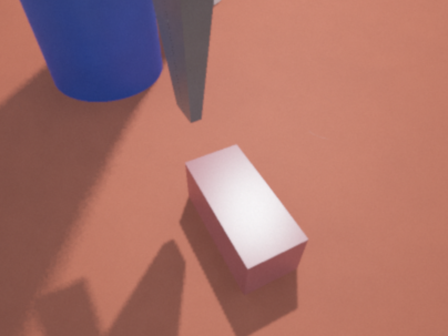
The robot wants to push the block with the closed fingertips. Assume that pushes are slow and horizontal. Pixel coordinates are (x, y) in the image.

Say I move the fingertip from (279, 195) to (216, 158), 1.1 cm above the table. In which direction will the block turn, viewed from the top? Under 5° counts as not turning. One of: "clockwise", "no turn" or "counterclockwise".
counterclockwise
